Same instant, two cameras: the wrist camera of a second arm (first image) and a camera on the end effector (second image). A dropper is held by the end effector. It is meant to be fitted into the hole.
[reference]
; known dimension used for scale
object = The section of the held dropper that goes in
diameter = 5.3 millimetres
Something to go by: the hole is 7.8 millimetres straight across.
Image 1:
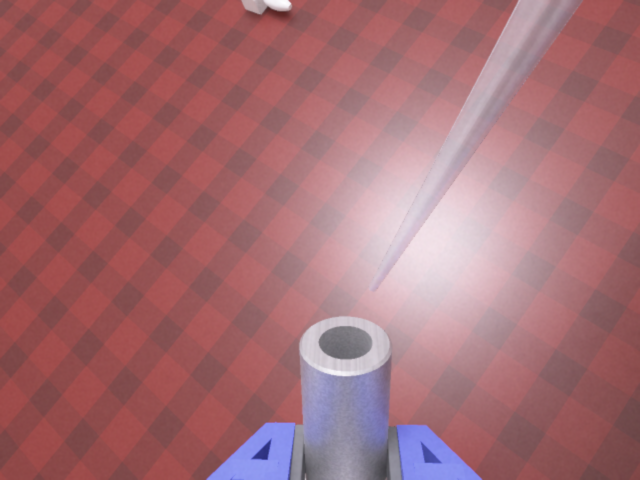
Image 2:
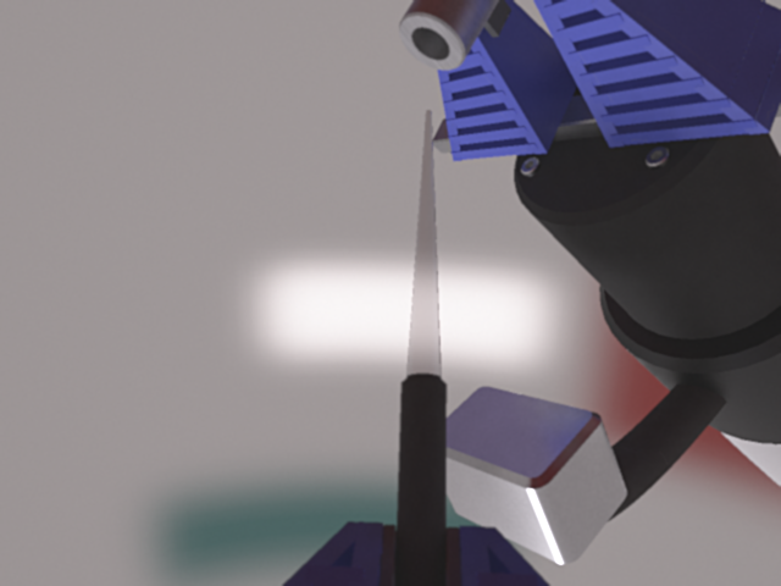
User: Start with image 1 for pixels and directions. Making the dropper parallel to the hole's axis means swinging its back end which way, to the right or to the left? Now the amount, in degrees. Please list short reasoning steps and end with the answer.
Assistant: Tip at (372, 288)
30 mm back along its center line: (504, 74)
If it were straight, that would be at (379, 31)
The difference has a component of 116.9 px to the right
At about 10.87 px/mm, that's 116.9 / 10.87 = 10.8 mm
Its back end leans asin(10.8 / 30) = 21° that way, so its tip points to the left
Answer: 21° left

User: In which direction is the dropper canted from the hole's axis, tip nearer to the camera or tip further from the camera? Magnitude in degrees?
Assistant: 15° further

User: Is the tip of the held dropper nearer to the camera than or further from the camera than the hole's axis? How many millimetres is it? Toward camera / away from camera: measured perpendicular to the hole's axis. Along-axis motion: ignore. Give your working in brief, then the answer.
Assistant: Image 1: tip at (372, 288), hole at (345, 341)
Image 2: tip at (428, 111), hole at (430, 44)
Let g be the gap along the axis, d the offset away from image 1's camera, and s the offset to the right in image 1
s ≈ 3.5 mm
In image 1 it looks 6.6 mm out along the axis: 0.79 g + 0.61 d - 0.02 s = 6.6
In image 2 it looks 9.4 mm out along the axis: 0.82 g - 0.28 d - 0.51 s = 9.4
Solving: g = 12.0 mm, d = -4.7 mm
Answer: 4.7 mm nearer
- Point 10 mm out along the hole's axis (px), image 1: (345, 282)
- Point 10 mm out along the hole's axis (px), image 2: (405, 86)
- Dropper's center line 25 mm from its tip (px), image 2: (426, 239)
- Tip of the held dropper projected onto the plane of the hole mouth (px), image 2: (458, 60)
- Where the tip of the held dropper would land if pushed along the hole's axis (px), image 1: (370, 364)
